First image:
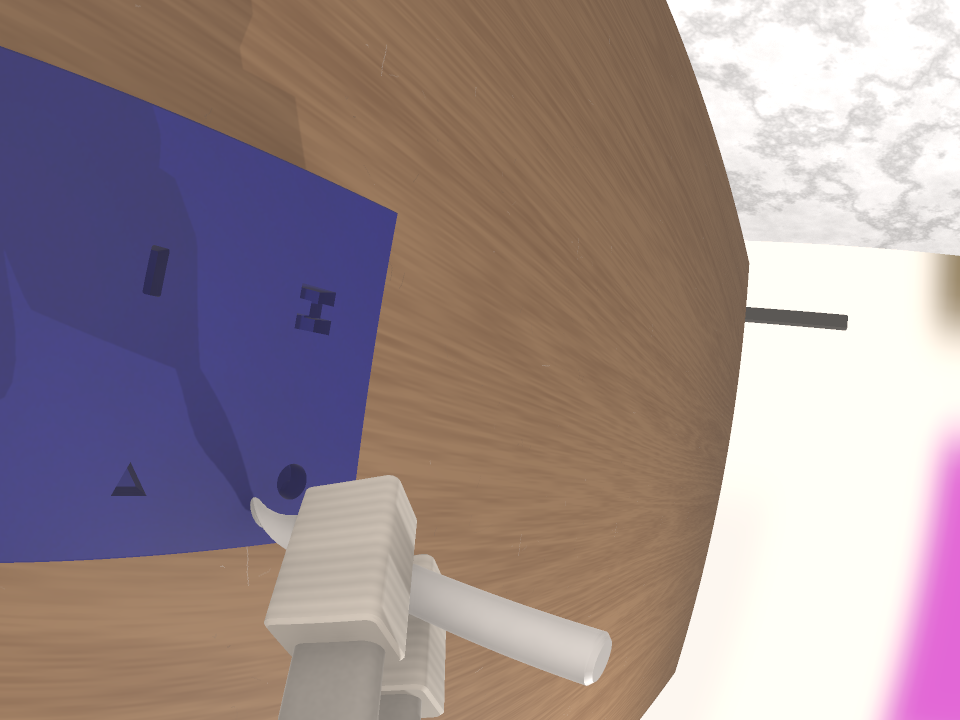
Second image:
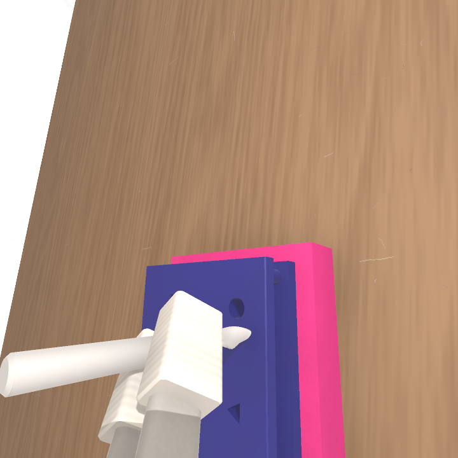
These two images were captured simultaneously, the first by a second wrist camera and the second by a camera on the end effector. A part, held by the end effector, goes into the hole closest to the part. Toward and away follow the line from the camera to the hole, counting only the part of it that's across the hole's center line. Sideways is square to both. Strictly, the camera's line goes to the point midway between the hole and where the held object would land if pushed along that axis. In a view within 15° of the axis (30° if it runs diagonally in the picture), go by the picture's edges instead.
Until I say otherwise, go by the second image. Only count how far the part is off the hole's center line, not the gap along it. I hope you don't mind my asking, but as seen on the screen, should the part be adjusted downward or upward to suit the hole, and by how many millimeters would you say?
Upward, 8.9 mm
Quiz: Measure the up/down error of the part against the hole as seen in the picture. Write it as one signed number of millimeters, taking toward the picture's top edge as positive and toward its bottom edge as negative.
-8.9 mm
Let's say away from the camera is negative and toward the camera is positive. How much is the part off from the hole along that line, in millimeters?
+3.5 mm
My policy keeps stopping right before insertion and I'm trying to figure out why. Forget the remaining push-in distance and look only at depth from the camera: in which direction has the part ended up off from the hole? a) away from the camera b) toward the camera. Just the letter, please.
b
